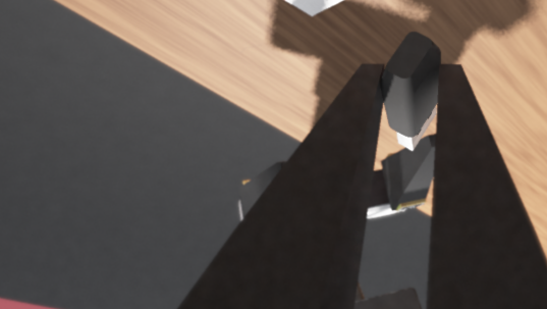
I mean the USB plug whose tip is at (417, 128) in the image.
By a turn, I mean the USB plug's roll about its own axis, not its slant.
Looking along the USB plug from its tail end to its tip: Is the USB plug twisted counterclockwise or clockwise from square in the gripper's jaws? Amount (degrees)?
clockwise, 29°
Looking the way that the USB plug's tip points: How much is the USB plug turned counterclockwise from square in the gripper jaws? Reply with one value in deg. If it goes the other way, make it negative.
-29
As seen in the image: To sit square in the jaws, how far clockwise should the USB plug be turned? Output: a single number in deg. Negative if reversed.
-29
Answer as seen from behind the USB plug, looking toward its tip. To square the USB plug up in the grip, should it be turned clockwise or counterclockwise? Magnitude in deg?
counterclockwise, 29°
